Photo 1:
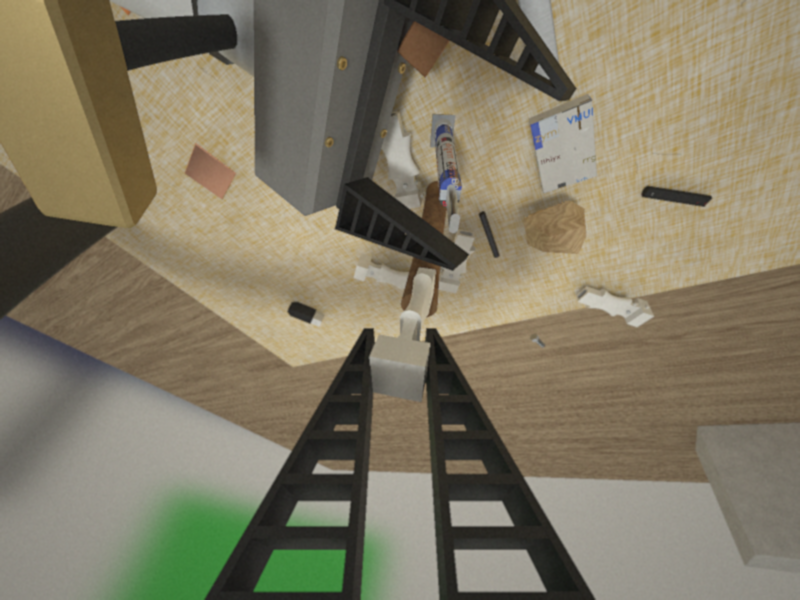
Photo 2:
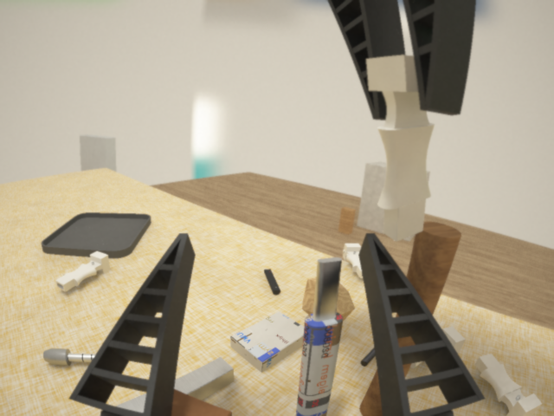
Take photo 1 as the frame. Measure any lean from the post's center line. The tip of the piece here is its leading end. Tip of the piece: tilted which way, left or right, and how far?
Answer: 9° to the right

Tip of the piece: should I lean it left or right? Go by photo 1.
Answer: Left.

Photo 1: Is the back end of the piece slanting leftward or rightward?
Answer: It slants leftward.

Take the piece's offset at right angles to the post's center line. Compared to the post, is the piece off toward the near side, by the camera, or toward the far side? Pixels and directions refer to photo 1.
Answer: Toward the far side, 25.7 mm.

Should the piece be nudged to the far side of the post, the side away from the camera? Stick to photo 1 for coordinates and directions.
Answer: No

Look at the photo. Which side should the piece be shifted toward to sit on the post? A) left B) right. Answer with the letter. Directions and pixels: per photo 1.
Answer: B

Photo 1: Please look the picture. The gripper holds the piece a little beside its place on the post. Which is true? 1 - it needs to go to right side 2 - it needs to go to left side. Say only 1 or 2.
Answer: 1

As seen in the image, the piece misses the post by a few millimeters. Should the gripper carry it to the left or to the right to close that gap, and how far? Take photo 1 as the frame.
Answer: To the right, 16.5 mm

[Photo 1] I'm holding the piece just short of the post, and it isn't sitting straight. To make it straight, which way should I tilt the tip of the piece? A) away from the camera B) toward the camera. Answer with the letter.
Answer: B

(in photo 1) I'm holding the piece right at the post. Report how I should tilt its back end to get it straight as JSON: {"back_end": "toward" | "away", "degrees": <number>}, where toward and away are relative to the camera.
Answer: {"back_end": "away", "degrees": 14}
